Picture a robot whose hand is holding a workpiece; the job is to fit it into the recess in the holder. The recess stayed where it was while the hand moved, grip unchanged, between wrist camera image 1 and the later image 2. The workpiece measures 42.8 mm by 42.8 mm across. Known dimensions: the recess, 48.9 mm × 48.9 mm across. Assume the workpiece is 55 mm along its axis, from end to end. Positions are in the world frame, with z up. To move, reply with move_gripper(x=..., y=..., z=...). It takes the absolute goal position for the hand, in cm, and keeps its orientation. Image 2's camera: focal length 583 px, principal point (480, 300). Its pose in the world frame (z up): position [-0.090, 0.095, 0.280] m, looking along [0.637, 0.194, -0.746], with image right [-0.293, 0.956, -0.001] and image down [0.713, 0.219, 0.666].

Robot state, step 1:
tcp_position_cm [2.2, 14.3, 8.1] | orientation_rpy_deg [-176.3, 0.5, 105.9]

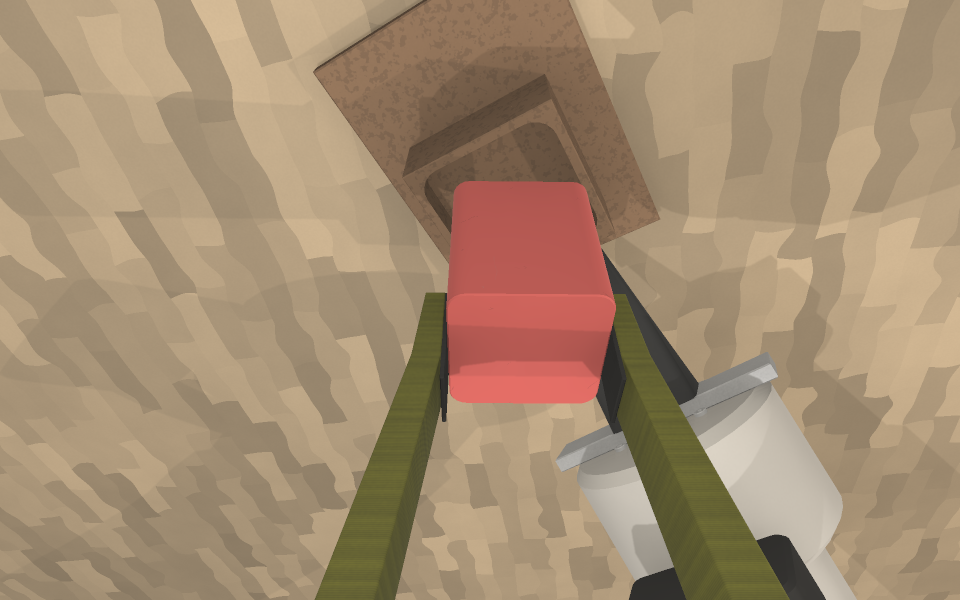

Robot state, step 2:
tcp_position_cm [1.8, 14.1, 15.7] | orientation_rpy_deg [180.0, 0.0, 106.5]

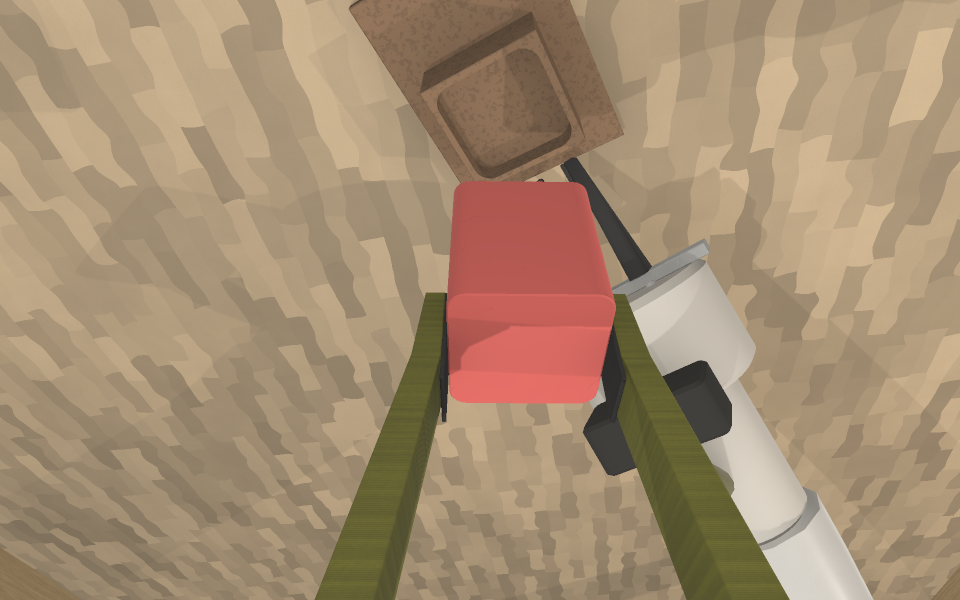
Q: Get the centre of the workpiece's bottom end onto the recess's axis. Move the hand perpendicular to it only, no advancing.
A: move_gripper(x=1.6, y=13.9, z=15.7)
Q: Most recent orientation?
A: [180.0, 0.0, 106.5]
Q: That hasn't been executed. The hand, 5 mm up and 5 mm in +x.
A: move_gripper(x=2.3, y=14.1, z=16.2)
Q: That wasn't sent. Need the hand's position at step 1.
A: [2.2, 14.3, 8.1]
